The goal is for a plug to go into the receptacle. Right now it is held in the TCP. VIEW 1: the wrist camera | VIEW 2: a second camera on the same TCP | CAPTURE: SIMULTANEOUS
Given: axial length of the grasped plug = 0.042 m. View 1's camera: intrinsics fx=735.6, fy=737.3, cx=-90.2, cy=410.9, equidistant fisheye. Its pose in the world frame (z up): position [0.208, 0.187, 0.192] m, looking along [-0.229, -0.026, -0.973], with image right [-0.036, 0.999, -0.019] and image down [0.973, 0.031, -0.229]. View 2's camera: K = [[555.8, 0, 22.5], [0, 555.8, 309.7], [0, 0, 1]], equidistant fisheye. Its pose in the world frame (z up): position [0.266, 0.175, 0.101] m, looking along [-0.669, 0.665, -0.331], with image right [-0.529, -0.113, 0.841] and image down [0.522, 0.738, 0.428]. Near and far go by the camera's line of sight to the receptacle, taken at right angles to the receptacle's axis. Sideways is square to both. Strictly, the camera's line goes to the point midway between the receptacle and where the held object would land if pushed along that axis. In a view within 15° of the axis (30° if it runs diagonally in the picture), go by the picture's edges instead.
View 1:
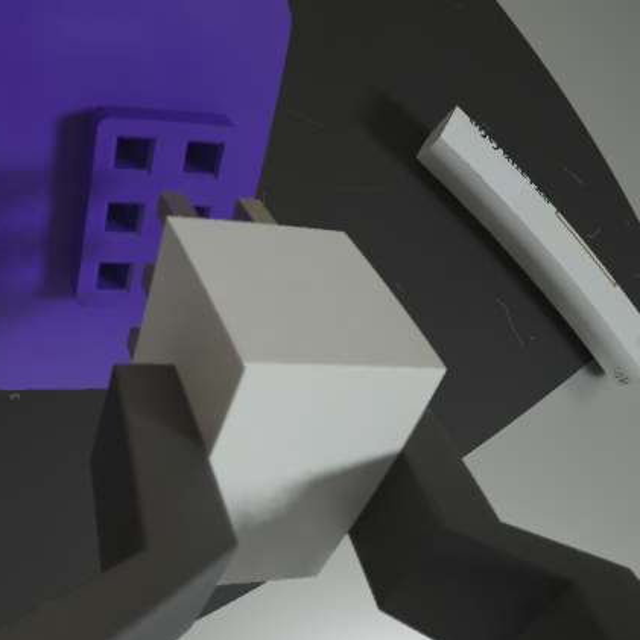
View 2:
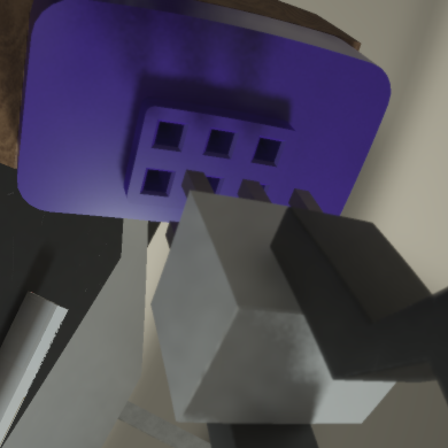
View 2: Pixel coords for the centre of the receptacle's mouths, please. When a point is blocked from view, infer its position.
(213, 166)
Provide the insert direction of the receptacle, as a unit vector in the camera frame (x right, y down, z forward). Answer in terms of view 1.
[0.00, -0.70, 0.72]
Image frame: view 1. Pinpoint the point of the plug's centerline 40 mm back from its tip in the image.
(284, 477)
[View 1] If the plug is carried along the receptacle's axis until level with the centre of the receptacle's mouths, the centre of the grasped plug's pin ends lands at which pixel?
(160, 218)
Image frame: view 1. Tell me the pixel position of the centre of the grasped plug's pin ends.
(190, 275)
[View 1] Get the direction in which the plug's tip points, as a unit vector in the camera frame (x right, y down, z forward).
[0.00, -0.70, 0.72]
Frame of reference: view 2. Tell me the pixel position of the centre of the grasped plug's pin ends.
(238, 212)
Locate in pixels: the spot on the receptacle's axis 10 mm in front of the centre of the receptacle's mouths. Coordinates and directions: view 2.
(226, 190)
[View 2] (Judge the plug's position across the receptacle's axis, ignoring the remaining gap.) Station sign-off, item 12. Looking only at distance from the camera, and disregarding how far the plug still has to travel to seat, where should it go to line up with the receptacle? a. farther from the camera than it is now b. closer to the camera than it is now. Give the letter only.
b
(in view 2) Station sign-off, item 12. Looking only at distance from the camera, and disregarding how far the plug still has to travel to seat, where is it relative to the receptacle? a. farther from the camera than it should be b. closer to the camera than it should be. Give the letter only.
a
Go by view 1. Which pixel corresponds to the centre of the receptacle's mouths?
(156, 221)
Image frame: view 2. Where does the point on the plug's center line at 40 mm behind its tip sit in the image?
(308, 364)
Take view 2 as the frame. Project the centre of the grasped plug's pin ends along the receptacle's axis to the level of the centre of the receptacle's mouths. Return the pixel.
(215, 169)
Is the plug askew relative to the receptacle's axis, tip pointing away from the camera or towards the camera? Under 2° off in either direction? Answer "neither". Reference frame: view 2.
neither
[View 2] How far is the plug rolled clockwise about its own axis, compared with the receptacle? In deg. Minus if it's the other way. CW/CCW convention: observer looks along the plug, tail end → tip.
1
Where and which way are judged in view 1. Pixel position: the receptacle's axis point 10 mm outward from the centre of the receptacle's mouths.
(173, 252)
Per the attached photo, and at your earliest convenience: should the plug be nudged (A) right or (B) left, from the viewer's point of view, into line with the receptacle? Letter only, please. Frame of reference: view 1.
B
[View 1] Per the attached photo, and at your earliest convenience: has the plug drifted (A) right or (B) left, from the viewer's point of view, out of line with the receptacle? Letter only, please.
A
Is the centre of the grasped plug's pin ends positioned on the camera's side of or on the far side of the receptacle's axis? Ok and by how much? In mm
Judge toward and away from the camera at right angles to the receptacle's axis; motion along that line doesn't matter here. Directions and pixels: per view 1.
Camera's side, 0.1 mm
